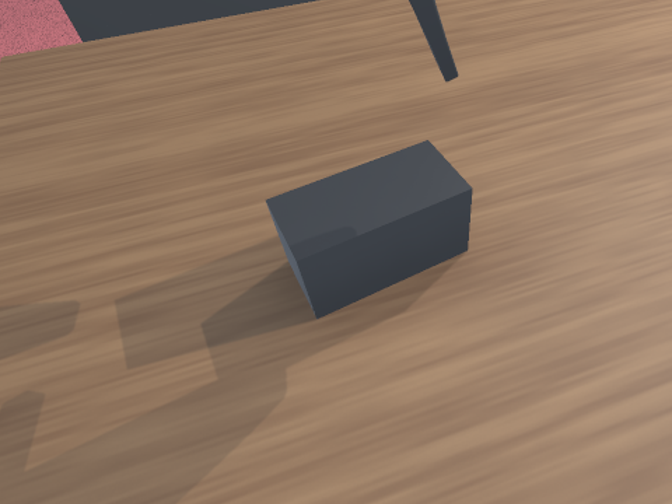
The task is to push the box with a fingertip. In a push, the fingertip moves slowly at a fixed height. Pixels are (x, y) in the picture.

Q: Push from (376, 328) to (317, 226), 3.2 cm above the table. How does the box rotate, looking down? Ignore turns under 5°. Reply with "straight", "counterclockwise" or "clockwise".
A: clockwise
